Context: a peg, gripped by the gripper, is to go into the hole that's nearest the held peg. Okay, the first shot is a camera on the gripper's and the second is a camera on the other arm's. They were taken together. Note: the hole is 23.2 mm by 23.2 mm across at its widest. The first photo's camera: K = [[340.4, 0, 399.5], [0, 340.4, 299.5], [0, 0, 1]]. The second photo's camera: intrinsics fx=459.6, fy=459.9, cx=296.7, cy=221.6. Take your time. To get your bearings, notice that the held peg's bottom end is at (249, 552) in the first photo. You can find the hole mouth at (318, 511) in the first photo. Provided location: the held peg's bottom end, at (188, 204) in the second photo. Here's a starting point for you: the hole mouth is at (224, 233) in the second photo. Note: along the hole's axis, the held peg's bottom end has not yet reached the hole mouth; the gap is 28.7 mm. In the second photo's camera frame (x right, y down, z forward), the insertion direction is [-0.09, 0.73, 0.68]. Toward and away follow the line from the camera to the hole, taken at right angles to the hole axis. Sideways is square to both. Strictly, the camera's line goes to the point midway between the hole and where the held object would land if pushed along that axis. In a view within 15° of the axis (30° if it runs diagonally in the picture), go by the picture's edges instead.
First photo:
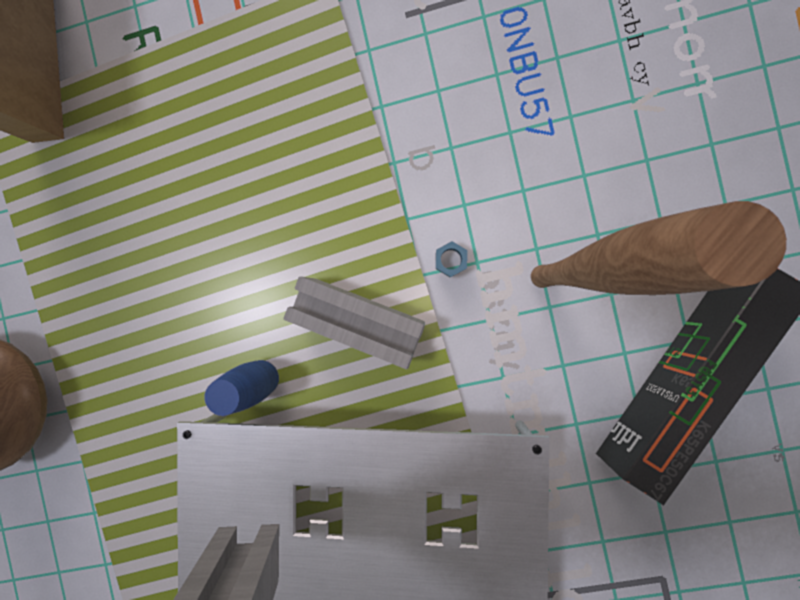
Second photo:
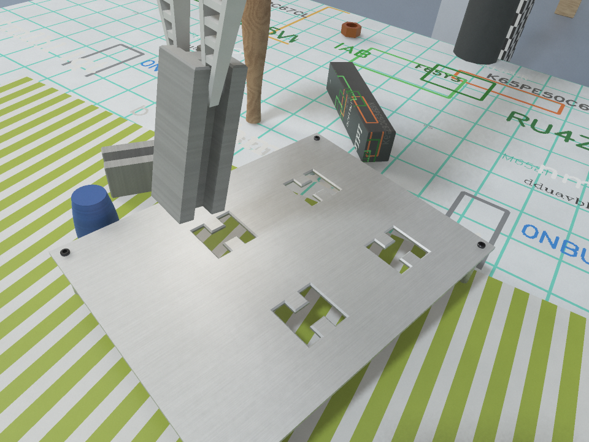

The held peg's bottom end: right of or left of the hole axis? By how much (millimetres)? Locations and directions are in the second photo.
16.0 mm left
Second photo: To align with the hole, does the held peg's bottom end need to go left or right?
right
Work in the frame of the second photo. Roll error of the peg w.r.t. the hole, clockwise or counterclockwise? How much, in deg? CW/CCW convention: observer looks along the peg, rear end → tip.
1° clockwise
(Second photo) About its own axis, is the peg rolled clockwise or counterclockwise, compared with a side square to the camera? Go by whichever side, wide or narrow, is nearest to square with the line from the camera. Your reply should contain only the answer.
counterclockwise
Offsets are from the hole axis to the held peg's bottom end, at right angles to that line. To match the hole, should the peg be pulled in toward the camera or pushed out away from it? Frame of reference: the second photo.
Pushed out
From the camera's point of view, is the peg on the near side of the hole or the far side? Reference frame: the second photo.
The near side.
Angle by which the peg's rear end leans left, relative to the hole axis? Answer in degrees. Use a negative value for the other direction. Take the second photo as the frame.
-9
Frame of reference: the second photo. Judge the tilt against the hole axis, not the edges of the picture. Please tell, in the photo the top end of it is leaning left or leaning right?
right
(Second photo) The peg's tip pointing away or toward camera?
toward
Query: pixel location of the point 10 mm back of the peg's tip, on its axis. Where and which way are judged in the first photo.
(240, 573)
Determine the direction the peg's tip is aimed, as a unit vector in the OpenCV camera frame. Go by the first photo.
[-0.11, -0.01, 0.99]
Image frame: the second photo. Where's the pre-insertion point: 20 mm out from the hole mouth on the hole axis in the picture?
(223, 203)
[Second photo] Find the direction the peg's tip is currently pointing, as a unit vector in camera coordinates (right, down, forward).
[-0.22, 0.80, 0.56]
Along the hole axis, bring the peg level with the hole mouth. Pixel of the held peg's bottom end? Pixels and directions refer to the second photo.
(192, 248)
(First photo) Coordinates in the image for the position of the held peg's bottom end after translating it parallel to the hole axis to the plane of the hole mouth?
(280, 508)
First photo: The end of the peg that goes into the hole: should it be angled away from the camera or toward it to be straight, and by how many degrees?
Toward the camera, 6°
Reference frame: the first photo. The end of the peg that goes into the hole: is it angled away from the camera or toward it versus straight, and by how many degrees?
Away from the camera, 6°
